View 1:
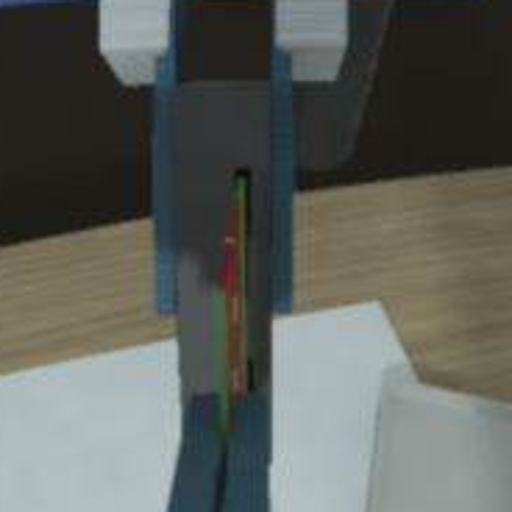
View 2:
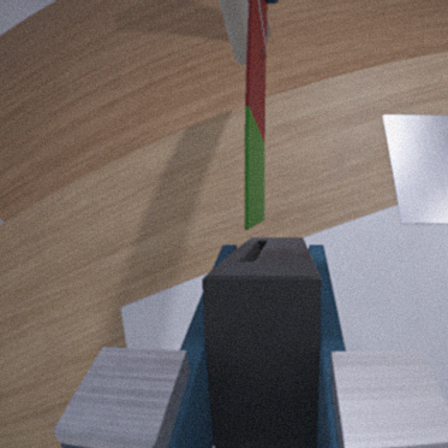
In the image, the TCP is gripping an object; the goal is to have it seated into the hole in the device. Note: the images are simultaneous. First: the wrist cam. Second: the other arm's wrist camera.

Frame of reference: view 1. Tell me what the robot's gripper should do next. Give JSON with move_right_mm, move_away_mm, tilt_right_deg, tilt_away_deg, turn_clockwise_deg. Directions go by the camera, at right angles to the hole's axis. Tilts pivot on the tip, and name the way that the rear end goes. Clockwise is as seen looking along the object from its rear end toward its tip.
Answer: {"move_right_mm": 0.0, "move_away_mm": 0.0, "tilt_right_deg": 0, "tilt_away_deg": 0, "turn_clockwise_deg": 0}
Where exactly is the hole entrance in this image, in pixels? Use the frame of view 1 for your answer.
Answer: (244, 301)
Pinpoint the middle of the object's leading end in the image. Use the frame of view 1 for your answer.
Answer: (243, 310)
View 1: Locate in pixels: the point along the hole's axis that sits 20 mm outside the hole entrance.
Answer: (241, 329)
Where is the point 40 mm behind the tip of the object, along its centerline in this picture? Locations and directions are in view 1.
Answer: (237, 377)
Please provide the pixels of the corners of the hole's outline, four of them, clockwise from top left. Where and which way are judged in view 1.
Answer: (234, 168), (250, 167), (253, 425), (238, 425)
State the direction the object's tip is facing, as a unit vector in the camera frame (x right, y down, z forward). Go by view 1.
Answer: [-0.03, -0.44, 0.90]
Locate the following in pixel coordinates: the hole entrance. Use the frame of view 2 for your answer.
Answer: (257, 247)
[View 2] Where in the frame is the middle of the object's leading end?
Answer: (257, 224)
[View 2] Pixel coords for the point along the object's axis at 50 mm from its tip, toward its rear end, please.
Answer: (258, 53)
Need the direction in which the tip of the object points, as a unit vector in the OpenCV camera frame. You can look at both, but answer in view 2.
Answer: [-0.01, 0.98, 0.21]
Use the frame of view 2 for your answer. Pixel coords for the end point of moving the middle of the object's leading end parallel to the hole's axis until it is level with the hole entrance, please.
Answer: (257, 247)
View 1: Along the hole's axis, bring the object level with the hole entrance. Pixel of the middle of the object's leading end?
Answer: (244, 301)
